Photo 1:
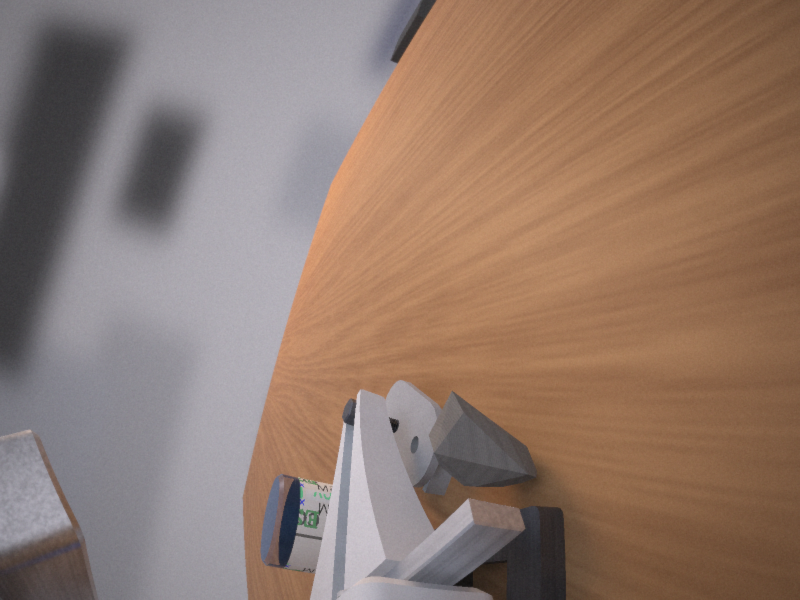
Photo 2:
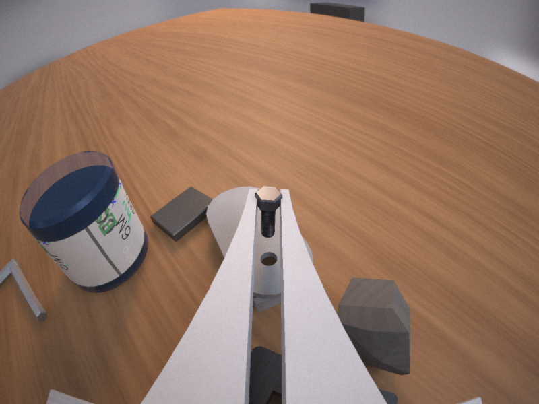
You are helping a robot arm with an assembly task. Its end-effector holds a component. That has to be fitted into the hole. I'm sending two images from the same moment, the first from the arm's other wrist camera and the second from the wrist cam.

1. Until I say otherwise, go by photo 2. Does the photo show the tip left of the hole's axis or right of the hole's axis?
Right

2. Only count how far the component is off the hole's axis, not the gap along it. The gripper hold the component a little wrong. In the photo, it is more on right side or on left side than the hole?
Right side

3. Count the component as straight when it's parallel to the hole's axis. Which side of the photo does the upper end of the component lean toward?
The right.

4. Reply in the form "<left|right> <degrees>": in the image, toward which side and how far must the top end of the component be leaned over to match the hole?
left 4.3

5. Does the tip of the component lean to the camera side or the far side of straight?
It leans to the camera side, by 2.7°.

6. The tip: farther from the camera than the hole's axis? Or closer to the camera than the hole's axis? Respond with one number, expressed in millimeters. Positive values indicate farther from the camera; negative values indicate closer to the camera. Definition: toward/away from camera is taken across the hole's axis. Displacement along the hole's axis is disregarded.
8.6

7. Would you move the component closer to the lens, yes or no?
Yes
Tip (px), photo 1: (396, 426)
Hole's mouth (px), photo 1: (414, 444)
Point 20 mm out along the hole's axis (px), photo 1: (368, 435)
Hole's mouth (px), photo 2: (268, 258)
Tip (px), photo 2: (267, 233)
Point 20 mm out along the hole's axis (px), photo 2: (265, 228)
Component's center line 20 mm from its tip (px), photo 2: (268, 197)
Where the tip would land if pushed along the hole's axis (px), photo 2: (268, 243)
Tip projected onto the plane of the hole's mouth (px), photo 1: (411, 429)
